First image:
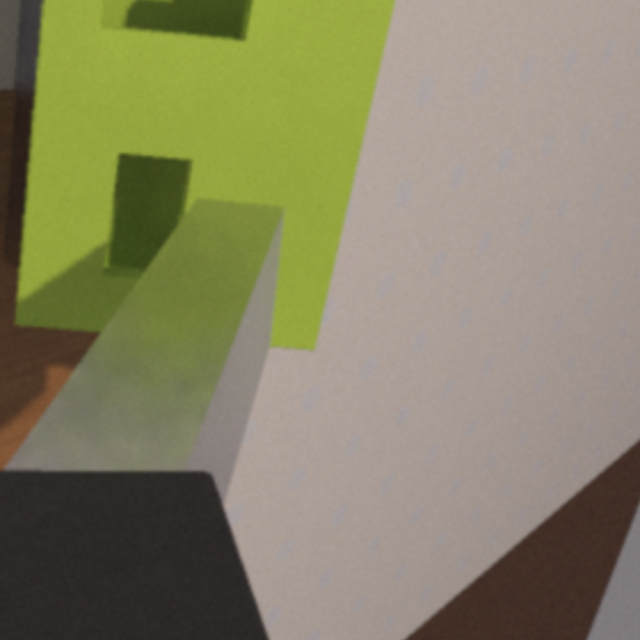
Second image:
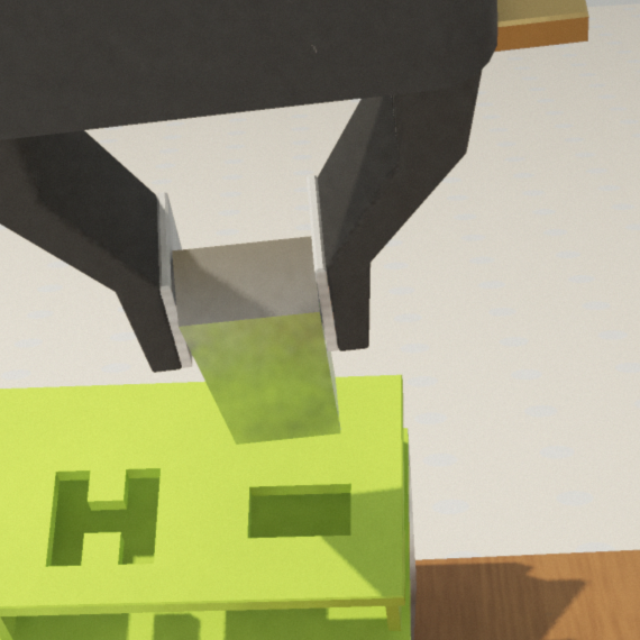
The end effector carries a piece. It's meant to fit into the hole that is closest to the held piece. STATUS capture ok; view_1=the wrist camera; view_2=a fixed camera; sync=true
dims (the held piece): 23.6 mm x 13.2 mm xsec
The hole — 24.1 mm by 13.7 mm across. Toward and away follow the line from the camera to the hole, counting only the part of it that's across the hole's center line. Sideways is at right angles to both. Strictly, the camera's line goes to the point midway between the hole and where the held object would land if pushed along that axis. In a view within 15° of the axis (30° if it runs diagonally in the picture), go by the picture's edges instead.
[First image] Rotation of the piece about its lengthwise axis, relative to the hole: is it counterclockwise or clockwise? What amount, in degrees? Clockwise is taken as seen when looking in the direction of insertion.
counterclockwise, 5°
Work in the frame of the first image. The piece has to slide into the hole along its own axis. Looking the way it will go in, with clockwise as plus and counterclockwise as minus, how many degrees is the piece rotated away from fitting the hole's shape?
-5°
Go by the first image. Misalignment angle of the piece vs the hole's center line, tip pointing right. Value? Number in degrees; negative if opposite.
19
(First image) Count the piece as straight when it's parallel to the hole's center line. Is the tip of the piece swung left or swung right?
It's swung right.
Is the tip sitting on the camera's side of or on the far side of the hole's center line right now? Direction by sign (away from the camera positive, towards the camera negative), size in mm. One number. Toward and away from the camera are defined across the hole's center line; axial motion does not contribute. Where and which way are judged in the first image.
5.1
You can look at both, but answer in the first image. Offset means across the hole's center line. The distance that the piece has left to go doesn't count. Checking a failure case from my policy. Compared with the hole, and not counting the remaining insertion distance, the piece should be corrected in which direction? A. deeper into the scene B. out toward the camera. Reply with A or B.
B
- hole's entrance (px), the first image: [147, 218]
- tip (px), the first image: [234, 273]
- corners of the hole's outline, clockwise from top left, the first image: [118, 152], [193, 159], [173, 281], [103, 275]
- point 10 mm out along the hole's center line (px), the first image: [152, 236]
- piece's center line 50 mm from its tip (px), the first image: [158, 440]
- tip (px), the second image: [285, 410]
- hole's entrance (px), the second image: [299, 510]
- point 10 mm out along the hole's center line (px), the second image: [295, 490]
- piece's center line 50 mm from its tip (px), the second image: [270, 360]
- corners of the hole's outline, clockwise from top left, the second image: [249, 486], [351, 483], [350, 535], [247, 538]
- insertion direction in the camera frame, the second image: [0.07, 0.54, 0.84]
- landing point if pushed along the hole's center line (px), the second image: [298, 469]
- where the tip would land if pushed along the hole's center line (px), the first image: [205, 221]
